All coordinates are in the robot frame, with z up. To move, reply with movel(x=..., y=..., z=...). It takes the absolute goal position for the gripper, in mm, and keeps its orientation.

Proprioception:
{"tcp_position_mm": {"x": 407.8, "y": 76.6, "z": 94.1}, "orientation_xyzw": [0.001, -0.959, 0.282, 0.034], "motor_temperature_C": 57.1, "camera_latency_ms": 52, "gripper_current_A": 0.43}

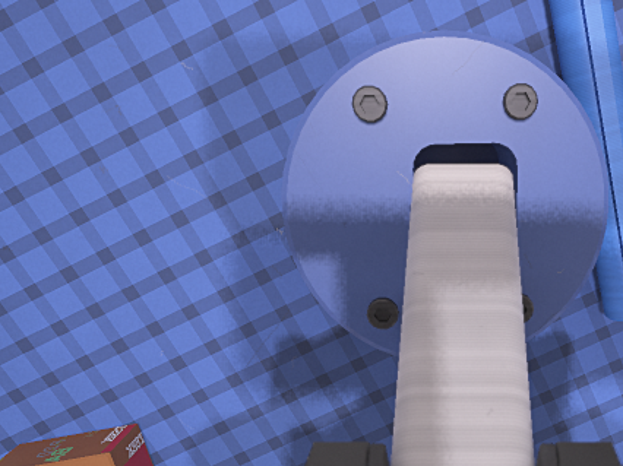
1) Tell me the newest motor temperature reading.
57.1 C
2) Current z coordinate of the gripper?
94.1
